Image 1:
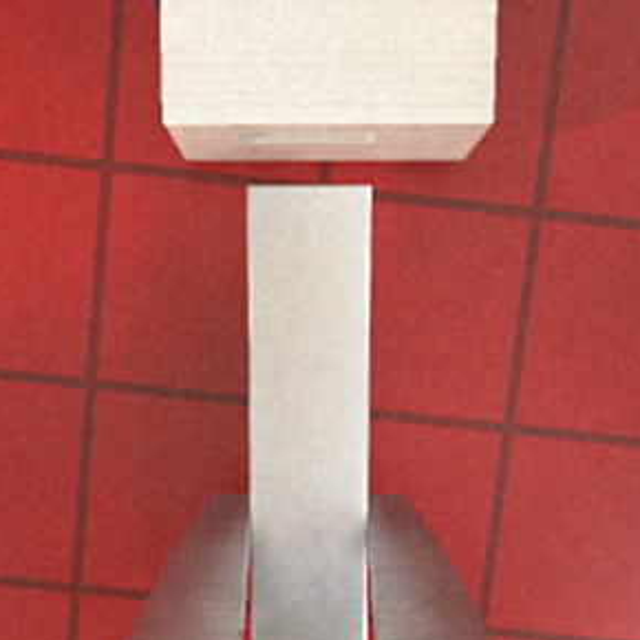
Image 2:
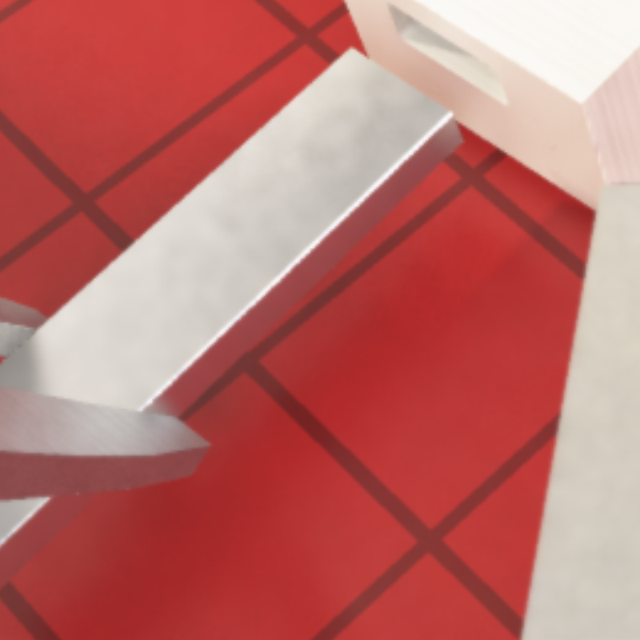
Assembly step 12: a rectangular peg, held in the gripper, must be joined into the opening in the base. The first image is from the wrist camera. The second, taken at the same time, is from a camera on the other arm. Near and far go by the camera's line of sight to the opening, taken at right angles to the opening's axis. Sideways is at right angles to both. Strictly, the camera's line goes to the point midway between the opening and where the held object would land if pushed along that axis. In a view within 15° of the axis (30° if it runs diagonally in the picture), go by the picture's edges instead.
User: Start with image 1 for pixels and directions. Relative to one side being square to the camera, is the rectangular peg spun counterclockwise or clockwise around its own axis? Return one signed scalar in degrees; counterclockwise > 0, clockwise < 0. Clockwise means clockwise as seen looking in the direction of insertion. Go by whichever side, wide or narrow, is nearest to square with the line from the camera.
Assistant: 0
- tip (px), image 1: [308, 189]
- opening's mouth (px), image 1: [308, 137]
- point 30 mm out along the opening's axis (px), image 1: [309, 337]
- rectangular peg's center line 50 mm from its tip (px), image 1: [308, 510]
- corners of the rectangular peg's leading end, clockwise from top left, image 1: [246, 185], [371, 185], [368, 192], [249, 192]
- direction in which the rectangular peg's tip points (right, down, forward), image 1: [0.00, -0.99, -0.16]
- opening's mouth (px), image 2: [447, 53]
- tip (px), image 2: [406, 94]
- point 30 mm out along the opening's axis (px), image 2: [275, 213]
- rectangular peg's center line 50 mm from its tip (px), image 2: [100, 379]
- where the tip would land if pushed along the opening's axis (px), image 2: [447, 56]
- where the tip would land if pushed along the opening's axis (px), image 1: [308, 138]
